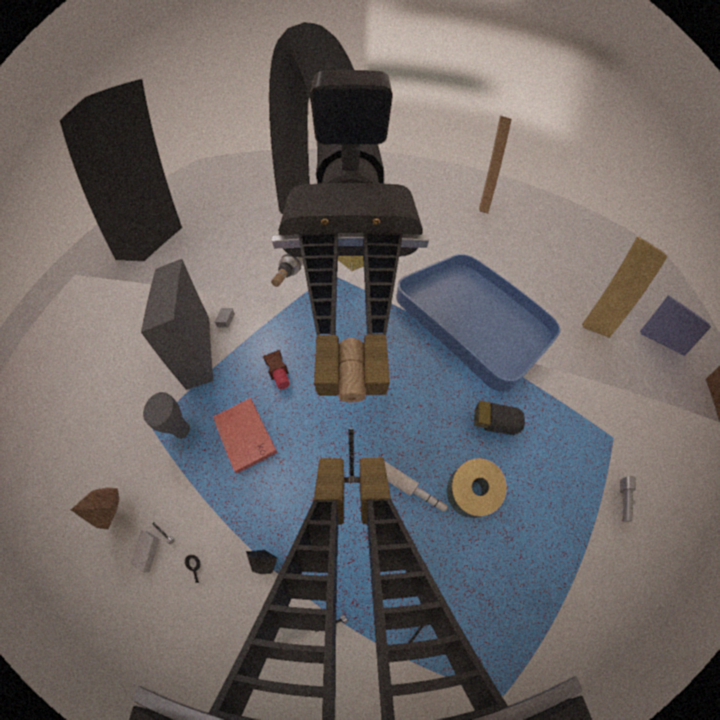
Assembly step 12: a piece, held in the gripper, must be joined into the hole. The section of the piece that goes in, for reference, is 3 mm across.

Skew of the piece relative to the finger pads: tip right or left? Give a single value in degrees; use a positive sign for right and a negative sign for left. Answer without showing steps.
0

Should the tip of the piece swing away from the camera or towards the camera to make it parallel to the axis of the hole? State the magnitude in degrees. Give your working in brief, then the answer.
If it were straight, the piece would be seen about 76° from end-on
It's seen about 79° from end-on
Its rear end leans 79 - 76 = 3° away from the camera, so its tip points towards the camera
Answer: 3° away
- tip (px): x=351, y=428
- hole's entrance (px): x=352, y=398
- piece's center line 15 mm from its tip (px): x=351, y=460
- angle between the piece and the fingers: 48°
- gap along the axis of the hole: 13.6 mm
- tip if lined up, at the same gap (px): x=352, y=426
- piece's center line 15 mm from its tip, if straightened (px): x=351, y=460
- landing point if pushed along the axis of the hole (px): x=350, y=401
